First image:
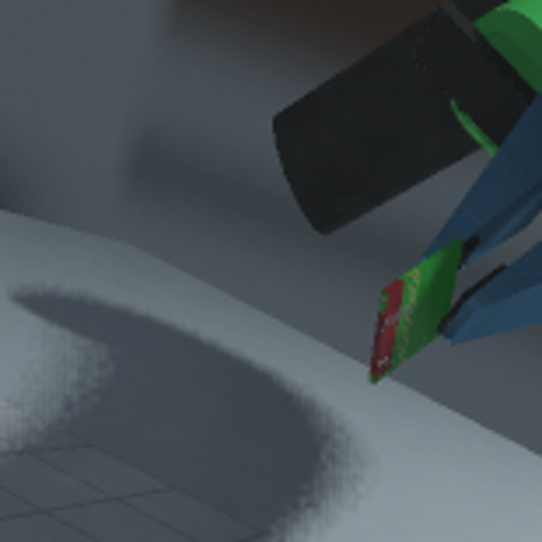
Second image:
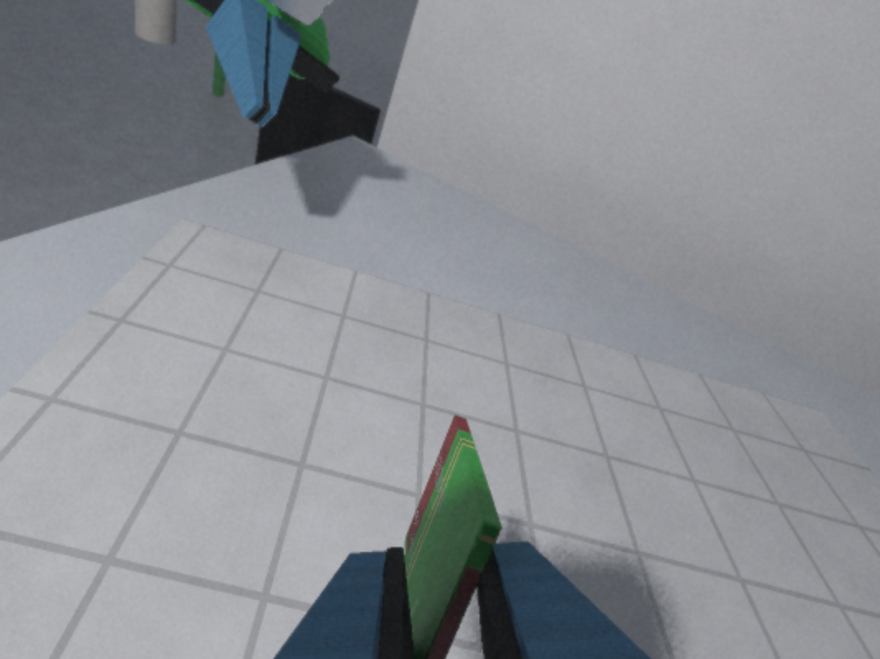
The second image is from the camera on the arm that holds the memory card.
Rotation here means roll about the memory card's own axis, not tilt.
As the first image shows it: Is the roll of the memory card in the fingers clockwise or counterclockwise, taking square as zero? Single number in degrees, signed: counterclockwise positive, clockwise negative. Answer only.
26.0
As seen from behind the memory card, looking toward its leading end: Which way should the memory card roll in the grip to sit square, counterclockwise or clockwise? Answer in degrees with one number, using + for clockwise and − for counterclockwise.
-26.0
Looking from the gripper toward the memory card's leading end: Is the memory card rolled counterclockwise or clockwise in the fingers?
Clockwise
